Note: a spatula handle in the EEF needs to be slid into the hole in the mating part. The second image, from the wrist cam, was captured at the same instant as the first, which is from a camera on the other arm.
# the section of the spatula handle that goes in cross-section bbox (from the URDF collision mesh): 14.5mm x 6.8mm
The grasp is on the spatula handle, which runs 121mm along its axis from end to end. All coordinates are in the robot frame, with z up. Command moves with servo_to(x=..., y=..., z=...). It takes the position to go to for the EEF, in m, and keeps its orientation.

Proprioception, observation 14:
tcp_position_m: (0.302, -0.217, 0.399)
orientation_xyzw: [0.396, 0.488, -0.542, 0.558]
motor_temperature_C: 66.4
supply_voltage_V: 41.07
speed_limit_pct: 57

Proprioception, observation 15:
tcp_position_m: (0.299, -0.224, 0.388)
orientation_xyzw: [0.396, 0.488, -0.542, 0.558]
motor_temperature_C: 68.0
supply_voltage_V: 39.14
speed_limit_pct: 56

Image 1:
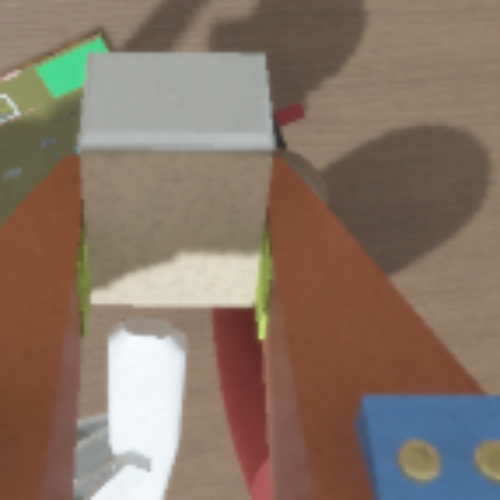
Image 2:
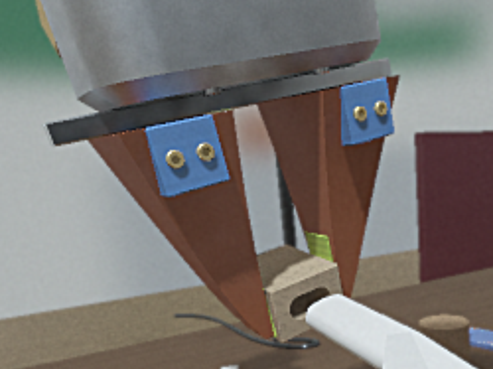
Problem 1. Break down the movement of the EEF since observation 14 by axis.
(-0.003, -0.007, -0.011)
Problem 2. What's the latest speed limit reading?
56%
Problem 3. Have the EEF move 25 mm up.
servo_to(x=0.299, y=-0.224, z=0.413)
